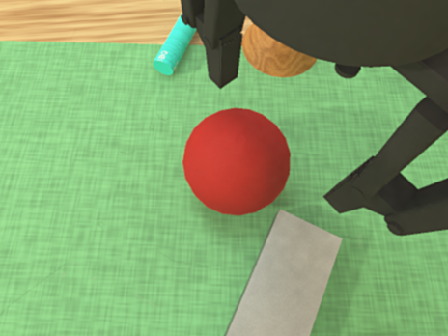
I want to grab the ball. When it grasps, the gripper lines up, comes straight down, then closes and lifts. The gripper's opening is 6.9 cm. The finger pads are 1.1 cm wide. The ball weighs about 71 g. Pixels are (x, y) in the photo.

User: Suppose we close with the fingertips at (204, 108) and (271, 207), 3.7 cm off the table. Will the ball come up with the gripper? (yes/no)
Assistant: yes
